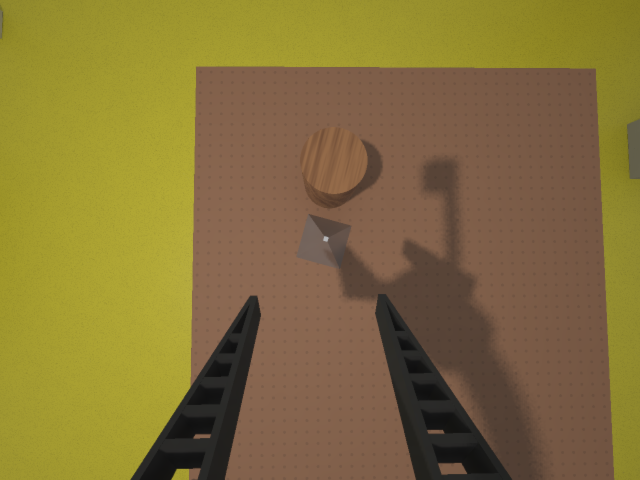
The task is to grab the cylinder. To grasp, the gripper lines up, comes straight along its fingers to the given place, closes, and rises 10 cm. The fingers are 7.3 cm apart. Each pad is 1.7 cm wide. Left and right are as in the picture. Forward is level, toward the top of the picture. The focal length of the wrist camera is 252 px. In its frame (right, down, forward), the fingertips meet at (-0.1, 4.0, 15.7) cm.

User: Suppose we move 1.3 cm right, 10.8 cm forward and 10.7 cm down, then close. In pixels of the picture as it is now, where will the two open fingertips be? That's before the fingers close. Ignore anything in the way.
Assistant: (295, 180) and (364, 179)

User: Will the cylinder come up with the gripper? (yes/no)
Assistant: yes

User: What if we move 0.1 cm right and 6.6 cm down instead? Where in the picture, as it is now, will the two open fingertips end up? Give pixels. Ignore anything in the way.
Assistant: (277, 288) and (359, 287)

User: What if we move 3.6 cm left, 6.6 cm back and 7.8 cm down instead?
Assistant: (239, 359) and (318, 358)

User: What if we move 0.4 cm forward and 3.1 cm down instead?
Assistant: (269, 290) and (366, 289)

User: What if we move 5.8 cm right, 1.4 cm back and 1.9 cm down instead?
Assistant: (348, 319) and (452, 318)

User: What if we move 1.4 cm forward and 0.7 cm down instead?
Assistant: (261, 281) and (373, 279)

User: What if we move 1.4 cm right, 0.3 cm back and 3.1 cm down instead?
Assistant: (287, 299) and (385, 298)

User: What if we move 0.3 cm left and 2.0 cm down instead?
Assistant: (262, 299) and (365, 297)

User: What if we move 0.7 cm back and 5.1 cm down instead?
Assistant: (273, 300) and (362, 299)
